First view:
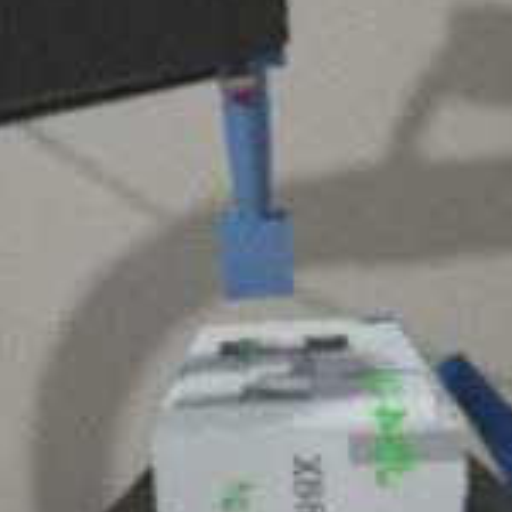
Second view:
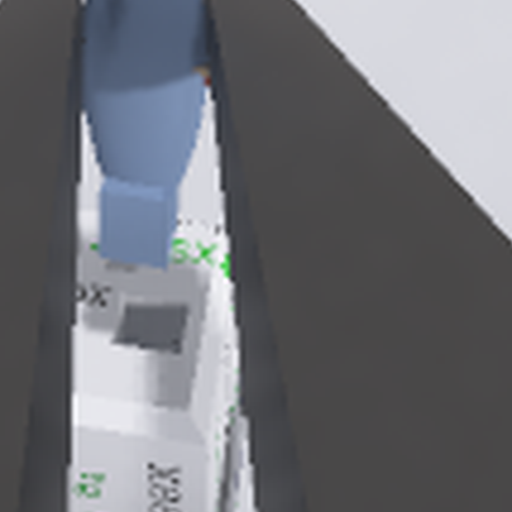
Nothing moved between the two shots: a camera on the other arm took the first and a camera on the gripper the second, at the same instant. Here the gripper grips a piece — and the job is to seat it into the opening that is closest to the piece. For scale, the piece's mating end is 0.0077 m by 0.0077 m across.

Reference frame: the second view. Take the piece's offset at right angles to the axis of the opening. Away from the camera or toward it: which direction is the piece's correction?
Away from the camera.

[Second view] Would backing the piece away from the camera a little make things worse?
No

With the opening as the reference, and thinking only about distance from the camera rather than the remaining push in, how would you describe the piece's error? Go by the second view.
Closer to the camera than the target

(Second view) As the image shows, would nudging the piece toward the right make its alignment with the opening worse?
No

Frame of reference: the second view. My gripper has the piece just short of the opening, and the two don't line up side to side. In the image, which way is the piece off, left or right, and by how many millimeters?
Left, 1 mm

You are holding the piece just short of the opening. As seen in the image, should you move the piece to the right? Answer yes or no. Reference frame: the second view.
Yes

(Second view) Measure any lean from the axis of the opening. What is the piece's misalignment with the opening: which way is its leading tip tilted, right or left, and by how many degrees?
Left, 3.1 degrees

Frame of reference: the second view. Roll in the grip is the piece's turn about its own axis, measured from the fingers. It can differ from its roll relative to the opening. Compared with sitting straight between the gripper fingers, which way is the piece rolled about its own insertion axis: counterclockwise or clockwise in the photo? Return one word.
clockwise

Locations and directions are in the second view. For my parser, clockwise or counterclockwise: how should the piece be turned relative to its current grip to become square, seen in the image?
counterclockwise
